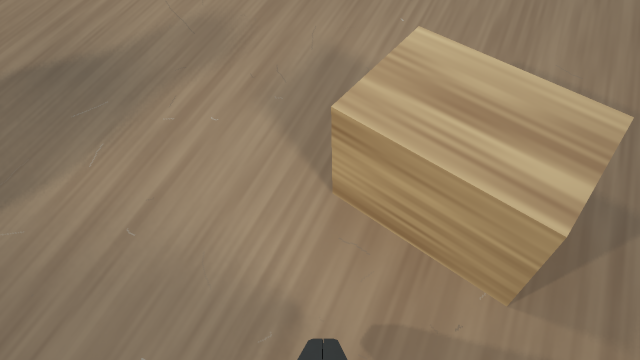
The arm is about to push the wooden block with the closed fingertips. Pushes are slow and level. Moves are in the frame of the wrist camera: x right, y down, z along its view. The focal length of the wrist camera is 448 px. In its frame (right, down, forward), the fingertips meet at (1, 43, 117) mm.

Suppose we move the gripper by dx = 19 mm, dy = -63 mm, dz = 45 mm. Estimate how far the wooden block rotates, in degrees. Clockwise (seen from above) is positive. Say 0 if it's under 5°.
35

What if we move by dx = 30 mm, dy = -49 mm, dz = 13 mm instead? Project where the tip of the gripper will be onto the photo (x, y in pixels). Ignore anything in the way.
(426, 160)

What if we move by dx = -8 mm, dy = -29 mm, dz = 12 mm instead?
(296, 229)

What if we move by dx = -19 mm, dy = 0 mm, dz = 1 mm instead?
(249, 343)
